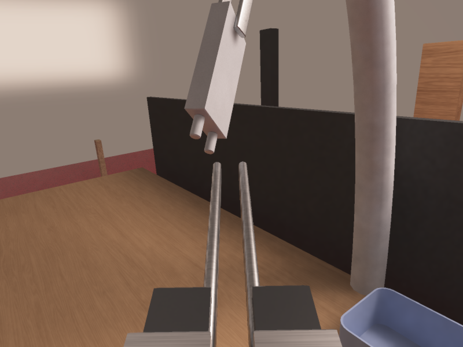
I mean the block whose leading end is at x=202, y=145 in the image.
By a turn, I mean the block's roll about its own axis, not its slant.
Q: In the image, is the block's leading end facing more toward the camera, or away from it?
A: toward

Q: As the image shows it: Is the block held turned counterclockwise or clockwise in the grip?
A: clockwise

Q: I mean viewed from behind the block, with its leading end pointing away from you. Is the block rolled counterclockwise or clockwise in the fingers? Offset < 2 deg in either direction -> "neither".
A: counterclockwise
